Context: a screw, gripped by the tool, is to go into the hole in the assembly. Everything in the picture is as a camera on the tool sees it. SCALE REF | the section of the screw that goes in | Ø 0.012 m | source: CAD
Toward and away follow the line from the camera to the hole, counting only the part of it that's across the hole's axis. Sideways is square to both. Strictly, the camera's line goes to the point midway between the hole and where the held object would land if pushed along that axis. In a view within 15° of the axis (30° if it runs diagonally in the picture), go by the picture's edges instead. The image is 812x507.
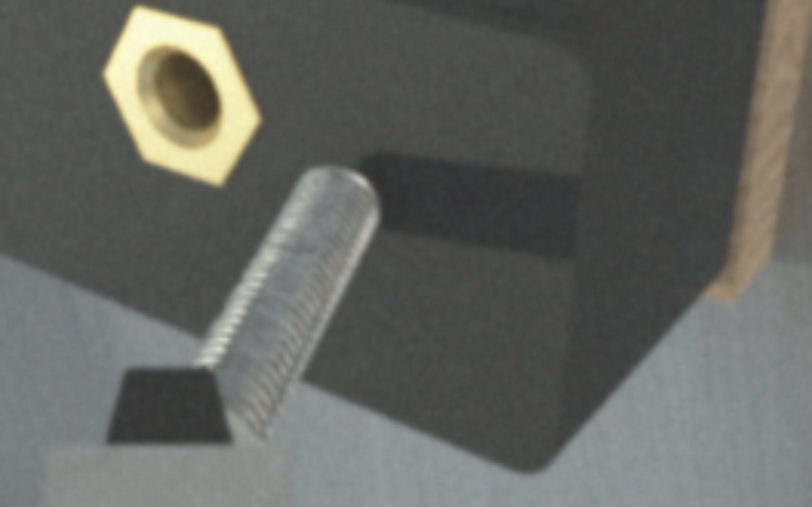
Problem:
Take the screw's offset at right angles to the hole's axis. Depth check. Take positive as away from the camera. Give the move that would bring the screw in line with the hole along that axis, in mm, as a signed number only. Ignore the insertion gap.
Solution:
+18.2
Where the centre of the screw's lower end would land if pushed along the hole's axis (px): [351, 193]
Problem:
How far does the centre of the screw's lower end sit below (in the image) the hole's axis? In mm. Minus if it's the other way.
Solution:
24.3
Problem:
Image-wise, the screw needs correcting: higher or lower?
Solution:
Higher
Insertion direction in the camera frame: [0.63, -0.40, 0.67]
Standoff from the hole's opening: 3.2 mm
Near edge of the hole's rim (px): [203, 79]
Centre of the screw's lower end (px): [337, 203]
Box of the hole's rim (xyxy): [145, 56, 212, 137]
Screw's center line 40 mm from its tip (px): [239, 380]
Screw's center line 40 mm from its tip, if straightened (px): [145, 342]
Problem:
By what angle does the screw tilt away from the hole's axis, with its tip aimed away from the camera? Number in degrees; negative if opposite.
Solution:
12
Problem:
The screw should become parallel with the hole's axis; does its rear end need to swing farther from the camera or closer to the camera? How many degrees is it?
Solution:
Farther, 12°
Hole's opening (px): [178, 97]
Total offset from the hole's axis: 30.4 mm
